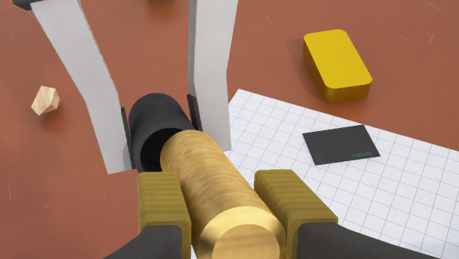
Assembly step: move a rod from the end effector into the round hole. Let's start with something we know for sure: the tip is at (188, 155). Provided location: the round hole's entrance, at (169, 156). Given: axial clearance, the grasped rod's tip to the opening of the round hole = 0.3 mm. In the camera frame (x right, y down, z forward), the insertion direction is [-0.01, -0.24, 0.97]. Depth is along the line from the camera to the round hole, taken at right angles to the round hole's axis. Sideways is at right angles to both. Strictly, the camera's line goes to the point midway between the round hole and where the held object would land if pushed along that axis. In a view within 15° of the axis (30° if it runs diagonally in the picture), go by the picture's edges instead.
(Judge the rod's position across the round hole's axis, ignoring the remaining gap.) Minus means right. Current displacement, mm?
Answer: -4.2 mm
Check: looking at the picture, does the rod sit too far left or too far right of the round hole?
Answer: Too far right
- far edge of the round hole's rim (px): (180, 181)
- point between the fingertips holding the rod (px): (214, 197)
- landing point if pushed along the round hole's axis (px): (187, 155)
